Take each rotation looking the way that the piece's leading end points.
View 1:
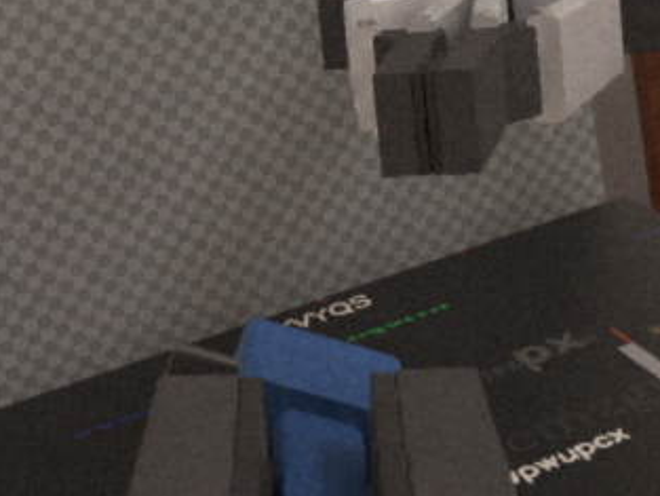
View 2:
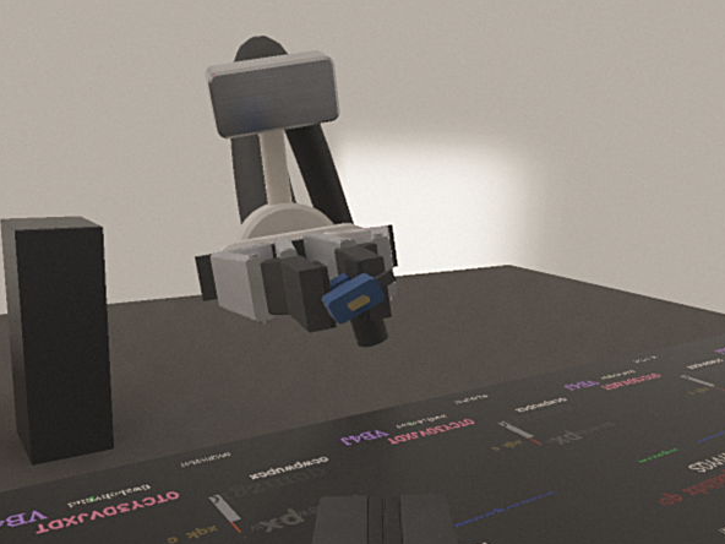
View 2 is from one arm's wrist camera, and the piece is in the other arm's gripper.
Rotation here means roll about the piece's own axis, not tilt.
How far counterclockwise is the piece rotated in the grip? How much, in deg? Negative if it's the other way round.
-19.7
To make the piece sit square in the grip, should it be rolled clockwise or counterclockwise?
Counterclockwise
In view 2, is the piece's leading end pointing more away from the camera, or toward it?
Toward
